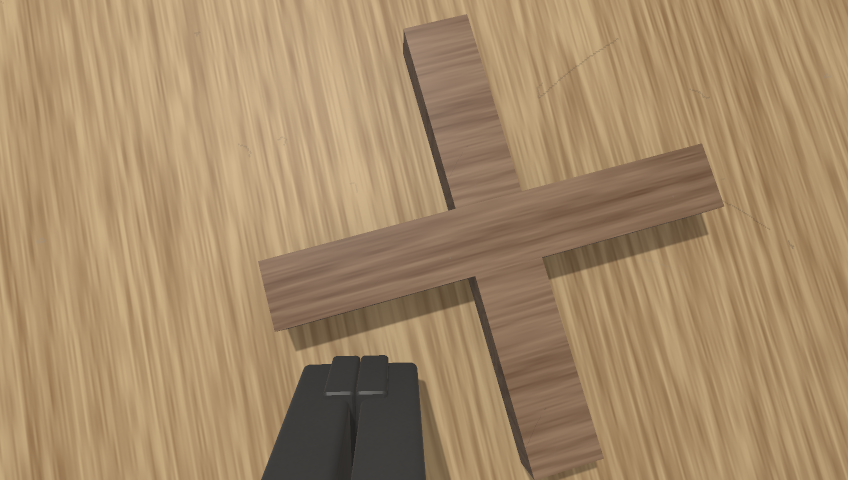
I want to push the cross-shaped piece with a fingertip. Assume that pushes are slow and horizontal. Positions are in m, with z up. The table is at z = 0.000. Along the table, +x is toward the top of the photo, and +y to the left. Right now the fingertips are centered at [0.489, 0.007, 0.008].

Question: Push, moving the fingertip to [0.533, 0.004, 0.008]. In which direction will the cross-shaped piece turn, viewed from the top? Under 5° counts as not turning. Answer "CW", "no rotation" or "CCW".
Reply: CW
